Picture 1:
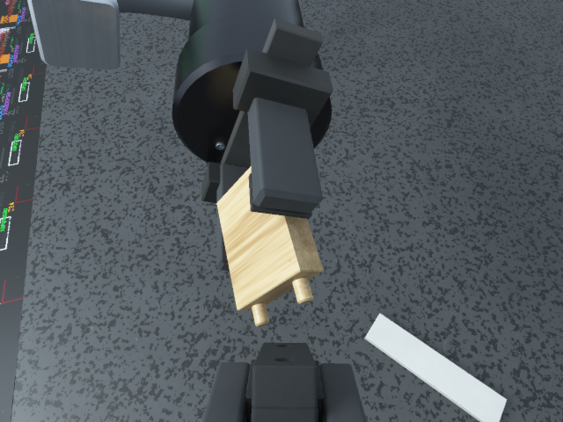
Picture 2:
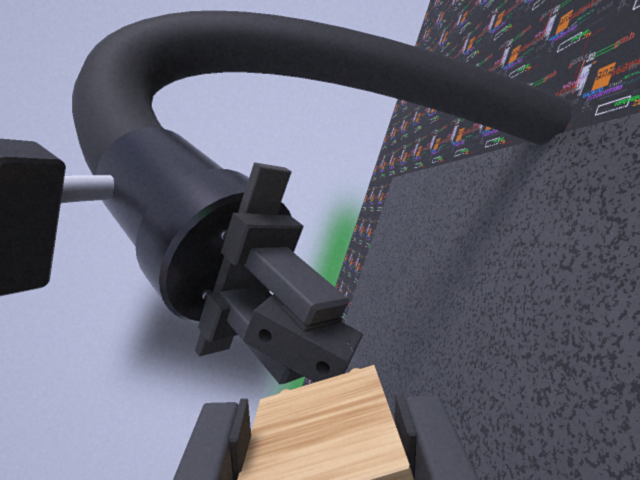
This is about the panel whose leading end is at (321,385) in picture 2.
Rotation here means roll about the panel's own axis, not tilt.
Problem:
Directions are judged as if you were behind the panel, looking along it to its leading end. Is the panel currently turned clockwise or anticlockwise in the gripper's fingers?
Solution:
Anticlockwise
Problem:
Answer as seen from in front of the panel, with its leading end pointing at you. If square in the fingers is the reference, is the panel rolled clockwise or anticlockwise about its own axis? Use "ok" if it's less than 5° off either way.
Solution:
Clockwise
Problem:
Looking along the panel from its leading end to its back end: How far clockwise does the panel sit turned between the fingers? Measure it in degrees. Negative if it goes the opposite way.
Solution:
15.6
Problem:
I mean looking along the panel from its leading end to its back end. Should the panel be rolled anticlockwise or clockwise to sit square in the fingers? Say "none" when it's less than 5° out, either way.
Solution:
Anticlockwise
